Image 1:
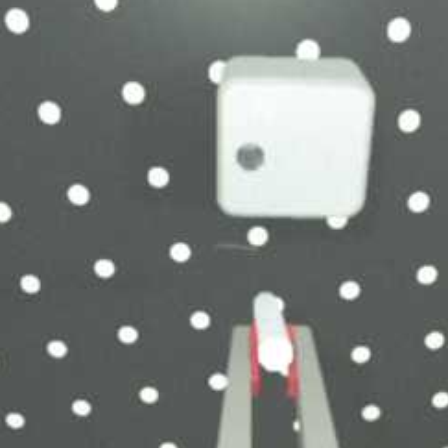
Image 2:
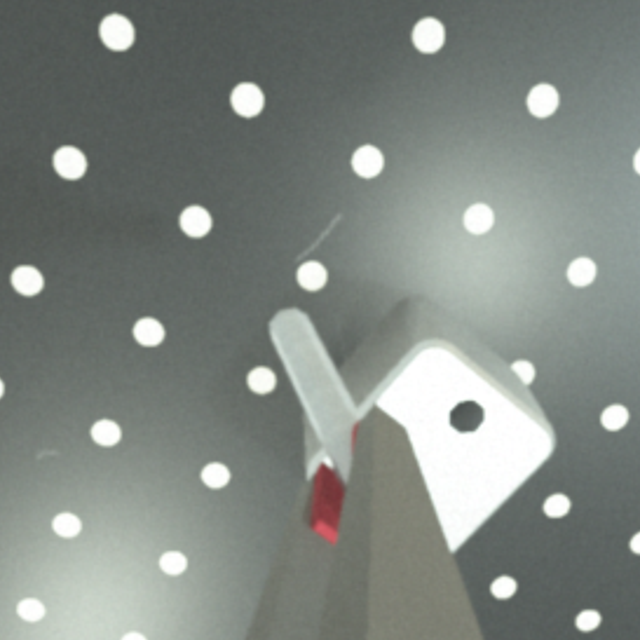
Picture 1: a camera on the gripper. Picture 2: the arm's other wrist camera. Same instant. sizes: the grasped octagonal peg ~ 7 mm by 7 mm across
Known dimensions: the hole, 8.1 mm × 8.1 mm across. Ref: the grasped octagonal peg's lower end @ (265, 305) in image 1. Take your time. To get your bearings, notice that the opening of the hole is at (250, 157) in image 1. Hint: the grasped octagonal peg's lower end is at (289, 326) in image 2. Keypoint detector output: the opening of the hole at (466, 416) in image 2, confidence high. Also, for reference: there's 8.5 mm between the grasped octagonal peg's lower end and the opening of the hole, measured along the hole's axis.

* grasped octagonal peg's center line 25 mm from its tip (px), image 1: (268, 321)
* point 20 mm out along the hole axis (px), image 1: (250, 180)
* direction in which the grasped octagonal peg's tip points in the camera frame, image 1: [-0.01, -0.22, 0.98]
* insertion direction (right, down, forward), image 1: [0.00, -0.51, 0.86]
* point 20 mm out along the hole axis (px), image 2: (484, 459)
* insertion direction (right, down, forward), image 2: [-0.10, -0.46, 0.88]
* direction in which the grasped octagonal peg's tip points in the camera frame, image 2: [-0.33, -0.61, 0.73]
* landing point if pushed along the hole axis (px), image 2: (288, 311)
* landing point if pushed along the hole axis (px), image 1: (264, 292)

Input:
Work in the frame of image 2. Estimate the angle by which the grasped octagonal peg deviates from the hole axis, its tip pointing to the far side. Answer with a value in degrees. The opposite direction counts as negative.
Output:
-15

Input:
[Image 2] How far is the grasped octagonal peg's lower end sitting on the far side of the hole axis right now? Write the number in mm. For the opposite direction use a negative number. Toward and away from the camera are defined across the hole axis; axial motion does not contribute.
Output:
-31.4

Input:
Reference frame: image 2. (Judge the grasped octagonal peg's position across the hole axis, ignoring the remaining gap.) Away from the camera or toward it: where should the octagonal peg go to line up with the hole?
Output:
Away from it

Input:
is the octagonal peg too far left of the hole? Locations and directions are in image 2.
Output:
yes

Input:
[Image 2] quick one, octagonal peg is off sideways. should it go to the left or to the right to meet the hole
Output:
to the right
